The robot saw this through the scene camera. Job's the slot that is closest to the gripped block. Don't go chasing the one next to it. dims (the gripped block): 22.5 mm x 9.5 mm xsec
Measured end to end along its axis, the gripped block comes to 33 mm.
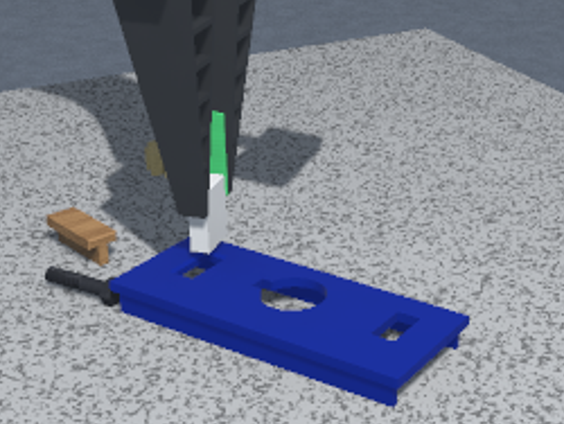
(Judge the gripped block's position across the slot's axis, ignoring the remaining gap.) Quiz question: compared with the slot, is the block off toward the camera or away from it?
Away from it
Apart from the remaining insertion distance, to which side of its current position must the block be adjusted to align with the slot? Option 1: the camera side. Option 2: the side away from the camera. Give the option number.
1
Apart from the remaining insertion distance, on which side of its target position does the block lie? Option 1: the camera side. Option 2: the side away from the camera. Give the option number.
2
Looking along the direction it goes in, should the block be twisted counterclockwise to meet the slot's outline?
No.
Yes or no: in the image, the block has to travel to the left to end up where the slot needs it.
Yes
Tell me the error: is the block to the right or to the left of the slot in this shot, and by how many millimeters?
To the right, 6 millimeters
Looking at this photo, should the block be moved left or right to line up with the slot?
It should be moved left.
